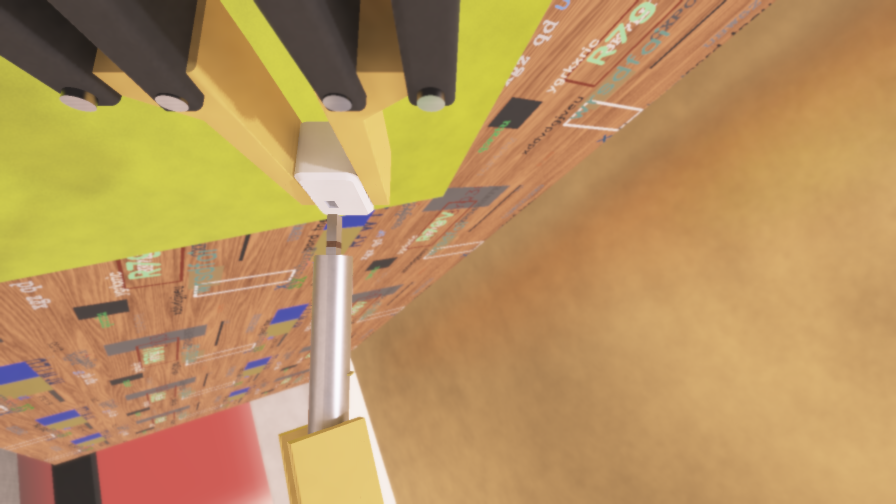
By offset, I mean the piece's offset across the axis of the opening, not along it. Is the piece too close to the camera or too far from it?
Too close
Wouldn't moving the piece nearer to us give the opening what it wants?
No
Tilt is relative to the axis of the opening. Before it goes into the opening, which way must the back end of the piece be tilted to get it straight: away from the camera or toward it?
The back end must be tilted 11° toward the camera.
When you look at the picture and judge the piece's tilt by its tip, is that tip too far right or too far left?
The tip is too far left.
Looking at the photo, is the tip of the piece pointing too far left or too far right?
It's pointing too far left.
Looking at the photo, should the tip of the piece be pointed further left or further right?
It should be pointed further right.
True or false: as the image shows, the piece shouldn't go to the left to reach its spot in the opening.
False
